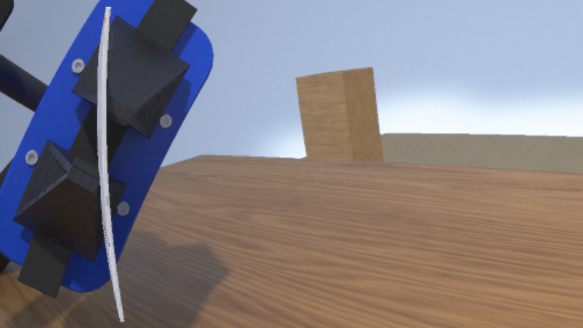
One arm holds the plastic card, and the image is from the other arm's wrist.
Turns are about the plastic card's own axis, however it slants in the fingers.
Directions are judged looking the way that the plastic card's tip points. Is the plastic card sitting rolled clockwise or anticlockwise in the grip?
clockwise

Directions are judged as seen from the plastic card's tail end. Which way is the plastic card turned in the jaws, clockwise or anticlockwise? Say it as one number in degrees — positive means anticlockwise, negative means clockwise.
-31
